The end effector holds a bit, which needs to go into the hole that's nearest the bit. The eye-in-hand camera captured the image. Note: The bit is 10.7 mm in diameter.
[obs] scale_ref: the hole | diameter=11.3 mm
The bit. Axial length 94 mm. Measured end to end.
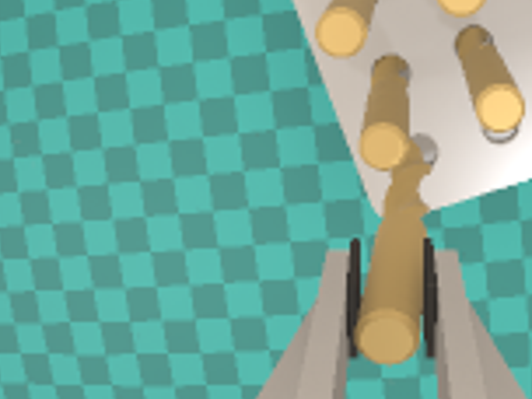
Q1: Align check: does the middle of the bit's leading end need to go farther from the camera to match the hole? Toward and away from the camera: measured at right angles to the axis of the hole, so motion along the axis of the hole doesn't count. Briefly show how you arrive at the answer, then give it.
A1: Leading end at (413, 156), hole at (419, 152)
Gap along the axis ≈ 26.5 mm
Pushed straight in, it lands at (413, 127)
Its miss has a component of 25.4 px closer to the camera
Scale that way ≈ 3.15 px/mm
Offset = 25.4 / 3.15 = 8.1 mm
So: Yes
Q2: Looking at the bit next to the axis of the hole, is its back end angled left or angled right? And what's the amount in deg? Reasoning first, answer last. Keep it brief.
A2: Leading end at (413, 156)
50 mm back along its center line: (402, 231)
If it were straight, that would be at (414, 232)
The difference has a component of 11.4 px left
At about 4.74 px/mm, that's 11.4 / 4.74 = 2.4 mm
Its back end leans asin(2.4 / 50) = 3° that way, so its leading end points right
So: 3 degrees left
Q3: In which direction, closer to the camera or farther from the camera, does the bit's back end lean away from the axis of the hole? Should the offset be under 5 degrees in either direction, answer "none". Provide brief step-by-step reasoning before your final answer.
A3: If it were straight, the bit would be seen about 19° from end-on
It's seen about 19° from end-on
Its back end leans 19 - 19 = 0°
So: none
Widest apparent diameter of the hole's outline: 37 px
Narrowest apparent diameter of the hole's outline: 35 px
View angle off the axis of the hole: 19 degrees
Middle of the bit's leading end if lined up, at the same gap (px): (420, 183)
